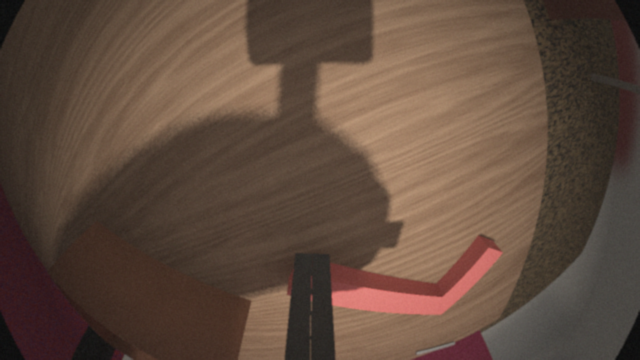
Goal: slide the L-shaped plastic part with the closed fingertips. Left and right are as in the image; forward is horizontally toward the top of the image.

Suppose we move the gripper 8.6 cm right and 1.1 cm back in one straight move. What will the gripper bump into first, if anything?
Nothing

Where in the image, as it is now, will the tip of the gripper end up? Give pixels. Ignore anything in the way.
[435, 260]

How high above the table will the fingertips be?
1.1 cm
